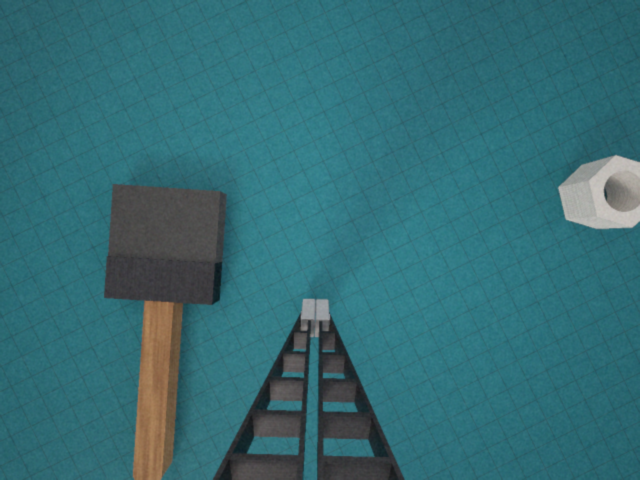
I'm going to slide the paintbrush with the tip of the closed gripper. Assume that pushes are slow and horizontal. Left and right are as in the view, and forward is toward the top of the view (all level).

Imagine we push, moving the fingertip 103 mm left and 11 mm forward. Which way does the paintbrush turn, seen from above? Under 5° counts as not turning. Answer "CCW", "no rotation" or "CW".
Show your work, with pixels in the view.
The push goes from (315, 307) to (157, 291).
In the view, it goes mostly left.
The center of mass is at (164, 293).
The push's line passes through the center of mass.
Pushing left, through the center of mass, slides it with almost no turn.
Answer: no rotation
